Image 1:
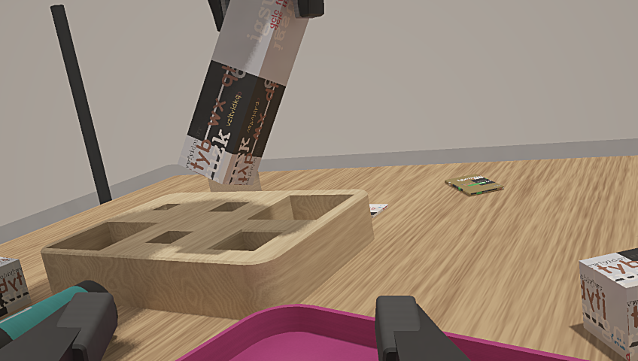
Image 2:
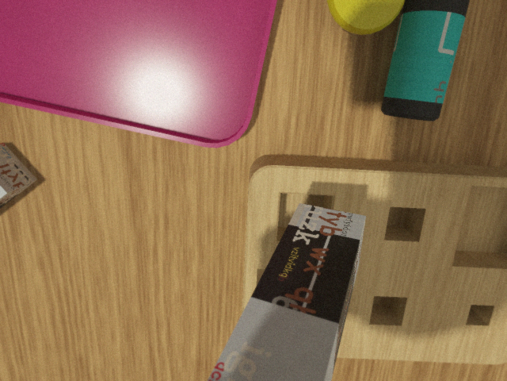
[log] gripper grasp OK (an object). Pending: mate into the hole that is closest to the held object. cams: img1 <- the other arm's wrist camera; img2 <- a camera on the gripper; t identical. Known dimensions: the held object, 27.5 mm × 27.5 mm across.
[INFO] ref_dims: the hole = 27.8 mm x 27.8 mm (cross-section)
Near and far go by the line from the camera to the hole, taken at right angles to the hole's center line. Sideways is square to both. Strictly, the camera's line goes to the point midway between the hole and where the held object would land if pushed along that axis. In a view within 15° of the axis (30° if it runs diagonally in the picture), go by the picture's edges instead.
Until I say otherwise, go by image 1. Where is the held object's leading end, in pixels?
(215, 174)
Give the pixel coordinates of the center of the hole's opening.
(247, 239)
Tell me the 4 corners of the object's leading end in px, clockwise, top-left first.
(177, 163), (210, 166), (252, 185), (222, 184)
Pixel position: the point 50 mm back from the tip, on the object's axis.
(247, 78)
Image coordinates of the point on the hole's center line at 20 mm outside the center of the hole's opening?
(239, 202)
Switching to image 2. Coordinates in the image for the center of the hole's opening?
(304, 219)
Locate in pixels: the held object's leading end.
(329, 234)
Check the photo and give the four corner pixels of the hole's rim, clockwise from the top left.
(280, 193), (333, 196), (327, 244), (276, 241)
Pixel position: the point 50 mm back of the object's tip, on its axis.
(294, 330)
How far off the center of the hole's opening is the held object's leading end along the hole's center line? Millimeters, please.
37 mm
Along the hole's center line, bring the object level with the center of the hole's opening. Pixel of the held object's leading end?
(315, 206)
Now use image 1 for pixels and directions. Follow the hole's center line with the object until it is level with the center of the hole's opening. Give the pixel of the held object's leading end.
(230, 244)
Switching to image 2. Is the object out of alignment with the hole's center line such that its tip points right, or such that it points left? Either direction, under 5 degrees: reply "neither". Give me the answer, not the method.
Right
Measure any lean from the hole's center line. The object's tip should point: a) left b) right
a
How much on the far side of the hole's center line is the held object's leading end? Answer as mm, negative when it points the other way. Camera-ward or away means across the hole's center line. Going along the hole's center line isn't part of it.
-5
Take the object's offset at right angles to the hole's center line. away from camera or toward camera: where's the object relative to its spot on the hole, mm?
toward camera, 5 mm
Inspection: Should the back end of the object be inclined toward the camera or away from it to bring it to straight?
The back end should be inclined 7° toward the camera.
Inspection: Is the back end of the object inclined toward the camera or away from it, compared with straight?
The back end is inclined 7° away from the camera.
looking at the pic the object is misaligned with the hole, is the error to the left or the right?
to the right
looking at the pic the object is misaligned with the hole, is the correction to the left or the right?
to the left
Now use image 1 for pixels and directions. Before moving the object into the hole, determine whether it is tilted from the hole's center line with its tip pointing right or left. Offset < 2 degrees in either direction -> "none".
Left
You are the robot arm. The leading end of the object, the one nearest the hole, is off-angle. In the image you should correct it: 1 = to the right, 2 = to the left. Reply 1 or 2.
1
